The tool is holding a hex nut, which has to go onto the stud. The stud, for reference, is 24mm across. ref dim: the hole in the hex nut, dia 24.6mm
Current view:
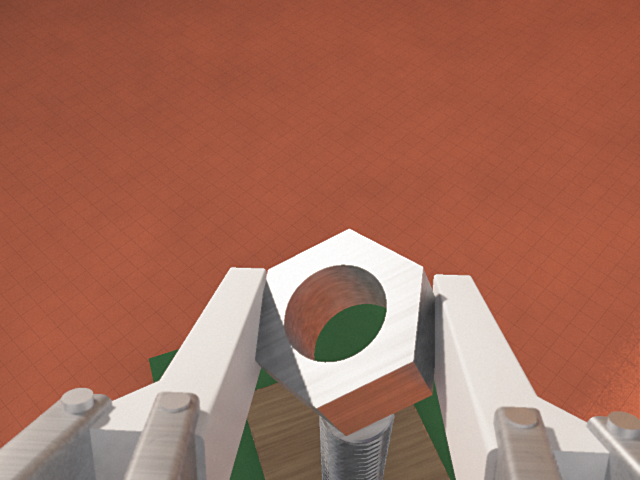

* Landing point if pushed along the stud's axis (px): (355,418)
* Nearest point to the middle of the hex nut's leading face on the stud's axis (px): (361,333)
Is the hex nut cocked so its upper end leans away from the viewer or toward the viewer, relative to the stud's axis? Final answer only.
Toward
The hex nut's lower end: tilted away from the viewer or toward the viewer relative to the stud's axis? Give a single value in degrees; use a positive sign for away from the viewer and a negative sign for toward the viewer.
6.0
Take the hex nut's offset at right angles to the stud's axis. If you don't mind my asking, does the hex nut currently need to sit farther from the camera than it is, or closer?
farther
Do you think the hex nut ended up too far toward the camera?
Yes
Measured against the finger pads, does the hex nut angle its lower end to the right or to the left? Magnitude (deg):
18.4 degrees right
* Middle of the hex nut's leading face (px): (360,347)
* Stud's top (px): (356,405)
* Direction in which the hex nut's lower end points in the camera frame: [0.34, 0.54, 0.77]
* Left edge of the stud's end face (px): (321,402)
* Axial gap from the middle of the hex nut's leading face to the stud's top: 44 mm
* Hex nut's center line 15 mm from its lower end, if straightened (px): (362,315)
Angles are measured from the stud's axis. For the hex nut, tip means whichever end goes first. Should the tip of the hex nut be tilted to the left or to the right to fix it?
The tip should be tilted to the left.
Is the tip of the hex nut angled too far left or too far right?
Too far right
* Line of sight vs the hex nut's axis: 29.2 degrees
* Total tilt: 19.1 degrees
